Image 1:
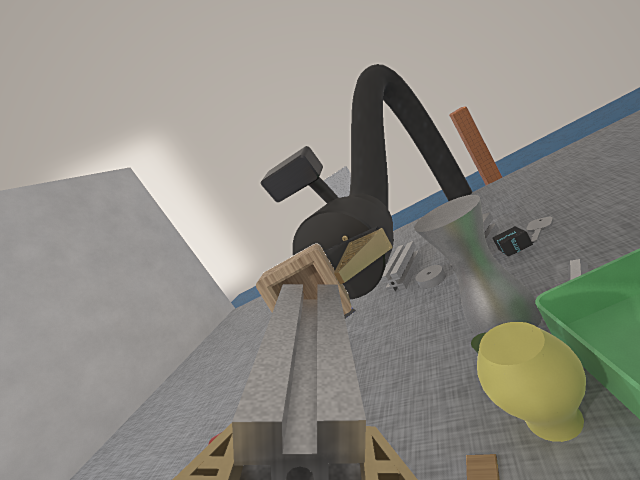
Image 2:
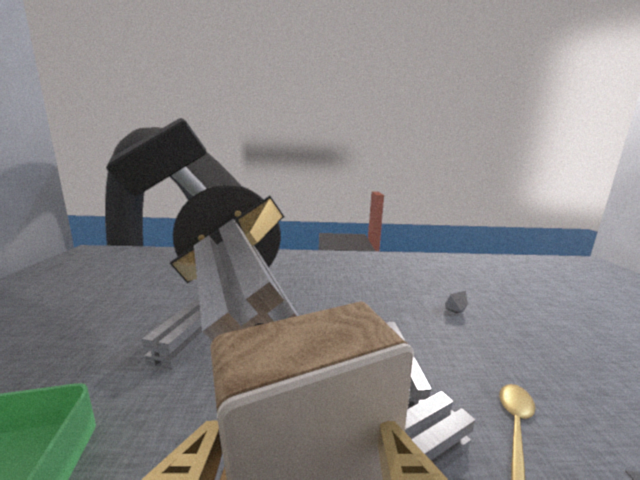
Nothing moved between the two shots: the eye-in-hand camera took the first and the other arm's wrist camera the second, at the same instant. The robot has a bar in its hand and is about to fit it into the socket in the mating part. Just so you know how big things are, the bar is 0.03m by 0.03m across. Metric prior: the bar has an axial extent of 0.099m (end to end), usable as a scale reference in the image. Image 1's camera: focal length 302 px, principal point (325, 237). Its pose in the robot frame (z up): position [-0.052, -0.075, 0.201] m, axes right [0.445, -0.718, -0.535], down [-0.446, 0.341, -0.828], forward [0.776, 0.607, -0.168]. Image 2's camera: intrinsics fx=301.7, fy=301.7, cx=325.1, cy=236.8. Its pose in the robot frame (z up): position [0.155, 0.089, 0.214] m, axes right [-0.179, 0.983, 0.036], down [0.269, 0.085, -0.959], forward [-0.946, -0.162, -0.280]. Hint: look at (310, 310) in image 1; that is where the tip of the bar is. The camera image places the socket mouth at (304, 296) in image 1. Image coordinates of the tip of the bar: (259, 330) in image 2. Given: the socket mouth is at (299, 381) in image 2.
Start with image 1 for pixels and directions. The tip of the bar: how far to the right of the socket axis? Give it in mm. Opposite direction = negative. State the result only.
4.9
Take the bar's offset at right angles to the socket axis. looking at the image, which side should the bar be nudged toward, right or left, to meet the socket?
left
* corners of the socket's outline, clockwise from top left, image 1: (270, 288), (313, 264), (336, 305), (295, 327)
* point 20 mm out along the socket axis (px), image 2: (282, 343)
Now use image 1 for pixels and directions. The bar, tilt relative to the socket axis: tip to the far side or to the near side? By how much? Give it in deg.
0°
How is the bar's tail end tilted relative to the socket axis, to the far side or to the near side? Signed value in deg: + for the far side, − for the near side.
0
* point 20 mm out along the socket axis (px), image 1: (302, 308)
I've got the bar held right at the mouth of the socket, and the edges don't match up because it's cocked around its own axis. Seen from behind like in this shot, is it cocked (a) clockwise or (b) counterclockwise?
a
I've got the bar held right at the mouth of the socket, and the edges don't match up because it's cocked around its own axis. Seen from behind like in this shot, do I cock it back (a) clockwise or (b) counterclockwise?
b
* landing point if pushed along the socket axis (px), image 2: (279, 387)
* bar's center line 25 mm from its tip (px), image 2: (247, 300)
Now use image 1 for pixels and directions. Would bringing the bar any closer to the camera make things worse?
Yes
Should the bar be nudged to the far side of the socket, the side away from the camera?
Yes
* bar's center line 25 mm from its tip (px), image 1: (309, 331)
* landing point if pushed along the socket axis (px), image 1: (312, 291)
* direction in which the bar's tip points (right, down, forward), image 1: [-0.03, -0.15, 0.99]
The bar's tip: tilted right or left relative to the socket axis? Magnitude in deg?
1° left
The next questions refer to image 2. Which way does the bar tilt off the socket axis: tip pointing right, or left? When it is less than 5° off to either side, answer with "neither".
neither
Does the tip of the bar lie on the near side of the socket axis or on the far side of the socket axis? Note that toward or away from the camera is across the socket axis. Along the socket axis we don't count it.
near side
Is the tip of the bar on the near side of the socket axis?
yes
